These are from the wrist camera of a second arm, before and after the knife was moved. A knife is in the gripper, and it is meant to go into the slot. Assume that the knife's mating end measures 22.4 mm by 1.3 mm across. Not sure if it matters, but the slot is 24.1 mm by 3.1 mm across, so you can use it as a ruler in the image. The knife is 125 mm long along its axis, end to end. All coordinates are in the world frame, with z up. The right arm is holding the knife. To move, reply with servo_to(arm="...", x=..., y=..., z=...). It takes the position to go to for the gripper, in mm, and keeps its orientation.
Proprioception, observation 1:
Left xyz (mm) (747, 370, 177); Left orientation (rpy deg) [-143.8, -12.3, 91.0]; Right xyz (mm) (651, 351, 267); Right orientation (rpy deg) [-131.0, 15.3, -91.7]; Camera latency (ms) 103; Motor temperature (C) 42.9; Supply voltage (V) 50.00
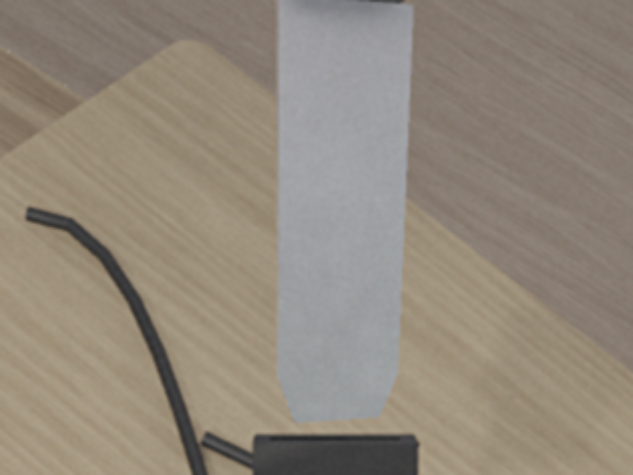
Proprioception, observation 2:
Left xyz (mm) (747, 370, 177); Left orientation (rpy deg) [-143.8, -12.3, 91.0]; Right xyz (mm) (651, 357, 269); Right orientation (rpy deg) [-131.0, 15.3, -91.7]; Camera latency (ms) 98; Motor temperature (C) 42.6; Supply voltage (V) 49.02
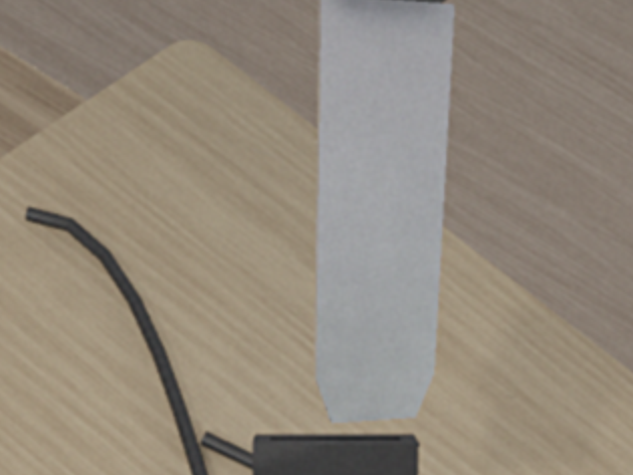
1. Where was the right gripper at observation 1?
(651, 351, 267)
